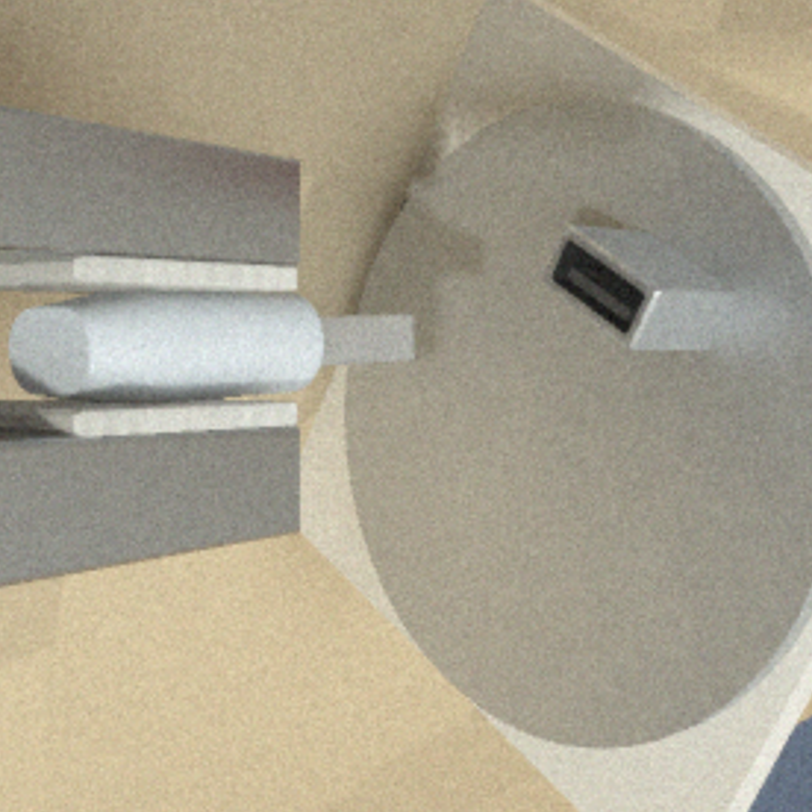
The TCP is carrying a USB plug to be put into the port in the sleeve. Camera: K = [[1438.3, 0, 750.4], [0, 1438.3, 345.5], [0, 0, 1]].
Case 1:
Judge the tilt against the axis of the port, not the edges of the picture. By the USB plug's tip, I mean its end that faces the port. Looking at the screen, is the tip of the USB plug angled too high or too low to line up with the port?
Too high

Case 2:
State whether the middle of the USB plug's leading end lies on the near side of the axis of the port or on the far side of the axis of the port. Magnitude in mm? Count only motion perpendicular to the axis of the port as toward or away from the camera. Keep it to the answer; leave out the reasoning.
far side, 8.2 mm

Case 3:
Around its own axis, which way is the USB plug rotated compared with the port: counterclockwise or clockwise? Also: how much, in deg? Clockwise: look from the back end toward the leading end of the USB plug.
counterclockwise, 31°

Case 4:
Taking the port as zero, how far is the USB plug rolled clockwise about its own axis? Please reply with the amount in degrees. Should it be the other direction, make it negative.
-31
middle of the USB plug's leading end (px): (371, 336)
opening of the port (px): (597, 286)
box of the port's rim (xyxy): [550, 237, 646, 336]
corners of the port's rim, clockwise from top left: (568, 237), (646, 294), (626, 336), (550, 278)
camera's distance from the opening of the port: 15.9 cm
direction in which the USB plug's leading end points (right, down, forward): [0.53, -0.04, 0.85]

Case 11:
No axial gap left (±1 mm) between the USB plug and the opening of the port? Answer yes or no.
no
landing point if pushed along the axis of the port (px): (539, 337)
